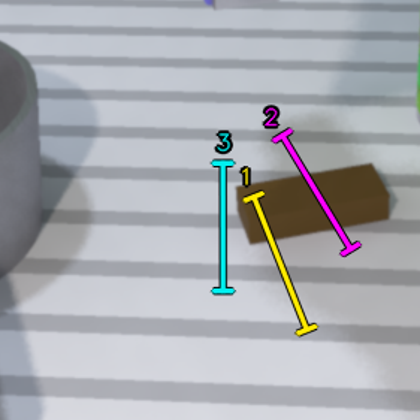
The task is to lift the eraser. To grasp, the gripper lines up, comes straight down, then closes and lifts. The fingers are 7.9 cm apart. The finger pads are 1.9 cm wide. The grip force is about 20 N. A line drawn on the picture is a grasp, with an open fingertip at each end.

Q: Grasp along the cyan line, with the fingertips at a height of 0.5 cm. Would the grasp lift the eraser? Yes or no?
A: No
